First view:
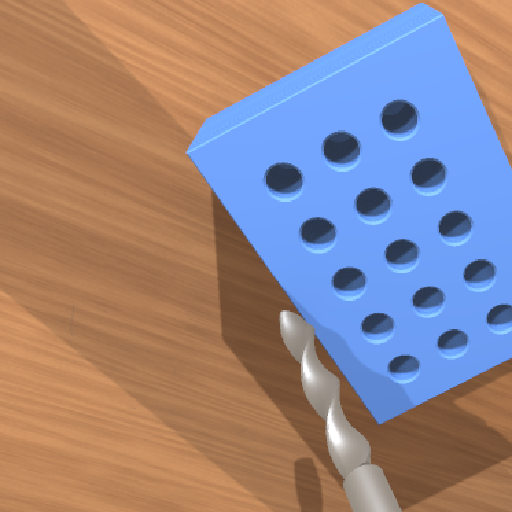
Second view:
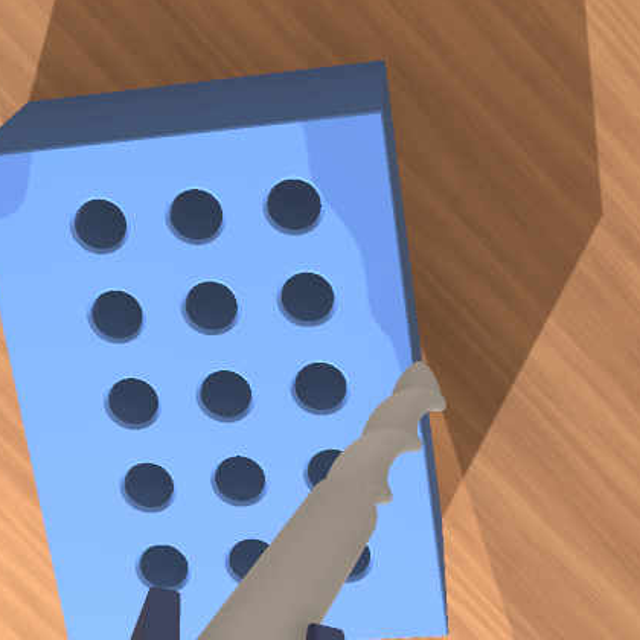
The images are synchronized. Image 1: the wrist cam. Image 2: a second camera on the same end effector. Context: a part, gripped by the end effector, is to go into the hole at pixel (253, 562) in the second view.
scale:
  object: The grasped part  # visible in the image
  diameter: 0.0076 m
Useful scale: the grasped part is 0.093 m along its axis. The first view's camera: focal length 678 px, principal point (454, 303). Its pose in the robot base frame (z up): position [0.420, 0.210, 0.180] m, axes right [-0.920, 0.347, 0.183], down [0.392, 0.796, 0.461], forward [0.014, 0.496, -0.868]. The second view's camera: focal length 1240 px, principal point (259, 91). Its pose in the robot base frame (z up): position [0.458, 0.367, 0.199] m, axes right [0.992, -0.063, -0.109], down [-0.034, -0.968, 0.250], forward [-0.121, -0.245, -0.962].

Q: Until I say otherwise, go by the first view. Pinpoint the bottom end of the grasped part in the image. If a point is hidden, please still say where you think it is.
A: (292, 319)
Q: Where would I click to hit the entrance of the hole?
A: (341, 151)
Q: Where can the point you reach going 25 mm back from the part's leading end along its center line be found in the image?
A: (321, 385)
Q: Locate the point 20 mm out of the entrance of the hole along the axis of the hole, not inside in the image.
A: (345, 179)
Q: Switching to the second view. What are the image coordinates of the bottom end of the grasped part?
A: (426, 385)
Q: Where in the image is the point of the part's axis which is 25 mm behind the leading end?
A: (392, 436)
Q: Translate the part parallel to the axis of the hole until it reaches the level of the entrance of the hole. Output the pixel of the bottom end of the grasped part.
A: (426, 378)
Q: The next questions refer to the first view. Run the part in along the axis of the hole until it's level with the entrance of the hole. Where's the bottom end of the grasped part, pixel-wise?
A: (292, 314)
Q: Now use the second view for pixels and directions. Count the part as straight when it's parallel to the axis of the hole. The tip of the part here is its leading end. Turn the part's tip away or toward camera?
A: toward
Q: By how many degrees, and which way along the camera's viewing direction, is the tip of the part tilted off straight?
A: 11.8° away from the camera
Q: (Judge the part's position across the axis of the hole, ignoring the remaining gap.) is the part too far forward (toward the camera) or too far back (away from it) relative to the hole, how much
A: too far forward, 34.7 mm
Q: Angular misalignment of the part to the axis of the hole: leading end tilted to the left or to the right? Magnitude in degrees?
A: Right, 12.1°
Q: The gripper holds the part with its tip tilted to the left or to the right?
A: The tip is tilted to the right.
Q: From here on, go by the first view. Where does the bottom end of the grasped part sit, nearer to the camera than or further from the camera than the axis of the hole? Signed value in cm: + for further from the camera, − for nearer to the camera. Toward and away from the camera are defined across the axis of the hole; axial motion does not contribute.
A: 4.03
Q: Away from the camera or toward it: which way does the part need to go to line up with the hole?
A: toward
